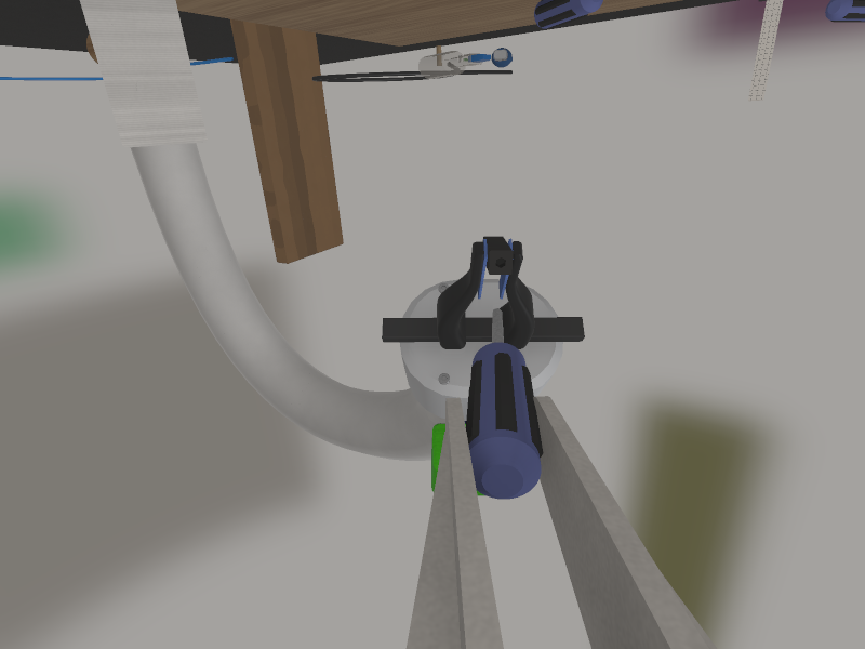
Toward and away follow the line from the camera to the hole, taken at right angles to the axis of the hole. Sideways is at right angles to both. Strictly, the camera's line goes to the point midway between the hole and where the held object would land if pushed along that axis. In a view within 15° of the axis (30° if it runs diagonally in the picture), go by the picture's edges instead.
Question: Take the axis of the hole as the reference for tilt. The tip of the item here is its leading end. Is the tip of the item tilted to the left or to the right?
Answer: The tip is tilted to the right.
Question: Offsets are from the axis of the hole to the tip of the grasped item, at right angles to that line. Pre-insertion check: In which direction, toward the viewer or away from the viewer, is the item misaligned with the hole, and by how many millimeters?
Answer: Away from the viewer, 13.3 mm
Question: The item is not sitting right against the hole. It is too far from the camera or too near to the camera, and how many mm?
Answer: Too far from the camera, by 13.3 mm.
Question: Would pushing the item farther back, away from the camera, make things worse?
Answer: Yes
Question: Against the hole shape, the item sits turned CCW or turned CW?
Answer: CW
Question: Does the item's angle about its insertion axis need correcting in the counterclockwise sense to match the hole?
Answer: Yes.
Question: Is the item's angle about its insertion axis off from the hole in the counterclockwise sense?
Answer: No.
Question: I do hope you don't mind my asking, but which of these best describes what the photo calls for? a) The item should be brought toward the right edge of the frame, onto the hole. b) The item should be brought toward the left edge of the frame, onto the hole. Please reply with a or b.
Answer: a
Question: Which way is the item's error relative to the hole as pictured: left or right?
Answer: Left
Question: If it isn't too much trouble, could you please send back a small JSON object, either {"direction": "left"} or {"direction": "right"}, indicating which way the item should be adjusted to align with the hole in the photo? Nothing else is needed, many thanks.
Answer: {"direction": "right"}
